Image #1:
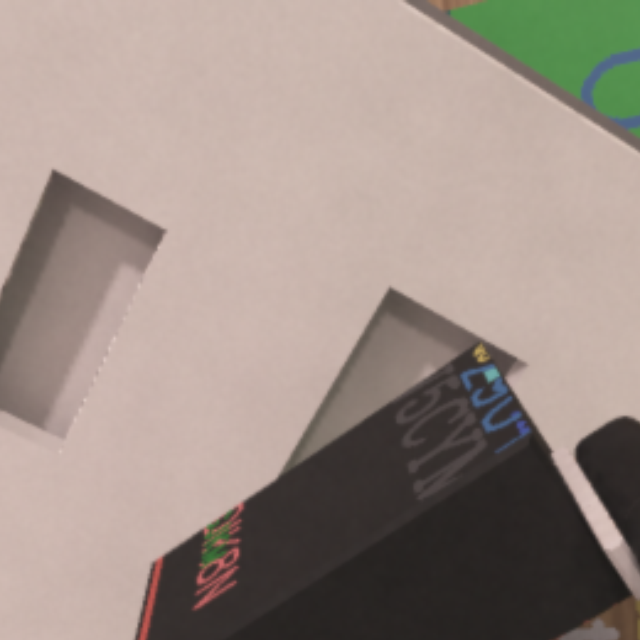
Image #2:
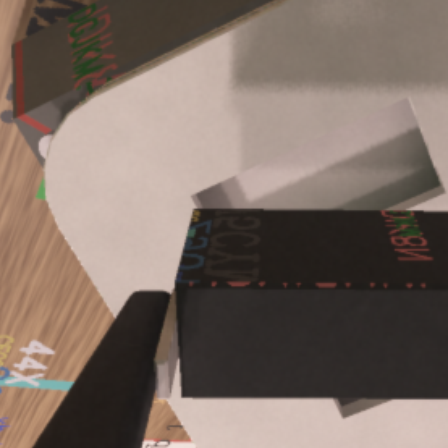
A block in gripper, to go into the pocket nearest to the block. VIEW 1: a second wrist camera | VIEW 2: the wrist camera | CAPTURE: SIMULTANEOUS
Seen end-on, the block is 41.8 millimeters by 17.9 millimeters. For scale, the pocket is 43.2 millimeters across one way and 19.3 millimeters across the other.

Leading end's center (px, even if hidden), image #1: x=356, y=518
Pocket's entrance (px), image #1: x=366, y=476
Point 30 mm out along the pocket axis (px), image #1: x=390, y=598
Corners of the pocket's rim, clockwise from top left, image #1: x=389, y=286, x=528, y=364, x=346, y=638, x=217, y=579
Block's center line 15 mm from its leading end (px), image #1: x=365, y=583
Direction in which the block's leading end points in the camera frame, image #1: [-0.02, -0.47, 0.88]
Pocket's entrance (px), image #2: x=318, y=194
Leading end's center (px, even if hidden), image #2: x=323, y=259
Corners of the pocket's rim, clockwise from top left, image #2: x=190, y=195, x=409, y=96, x=446, y=192, x=236, y=282
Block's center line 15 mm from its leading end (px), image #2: x=330, y=302
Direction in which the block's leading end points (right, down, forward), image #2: [-0.02, -0.47, 0.88]
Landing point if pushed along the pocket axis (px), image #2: x=317, y=219
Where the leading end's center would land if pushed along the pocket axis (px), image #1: x=344, y=447
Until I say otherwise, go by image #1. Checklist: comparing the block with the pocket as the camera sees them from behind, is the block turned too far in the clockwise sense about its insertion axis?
Yes
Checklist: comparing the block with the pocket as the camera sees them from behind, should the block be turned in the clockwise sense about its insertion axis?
No
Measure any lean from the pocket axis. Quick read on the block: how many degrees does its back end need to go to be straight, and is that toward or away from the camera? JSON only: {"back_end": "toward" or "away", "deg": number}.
{"back_end": "away", "deg": 2}
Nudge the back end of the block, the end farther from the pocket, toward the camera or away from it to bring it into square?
Away from it
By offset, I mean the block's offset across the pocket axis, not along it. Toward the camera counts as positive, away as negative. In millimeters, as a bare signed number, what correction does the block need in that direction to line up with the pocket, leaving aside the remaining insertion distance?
-4
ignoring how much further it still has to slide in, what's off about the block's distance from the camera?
it's too close
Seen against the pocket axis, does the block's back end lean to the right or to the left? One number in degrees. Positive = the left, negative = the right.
1
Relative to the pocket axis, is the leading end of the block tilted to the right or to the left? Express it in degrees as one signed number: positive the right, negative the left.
1
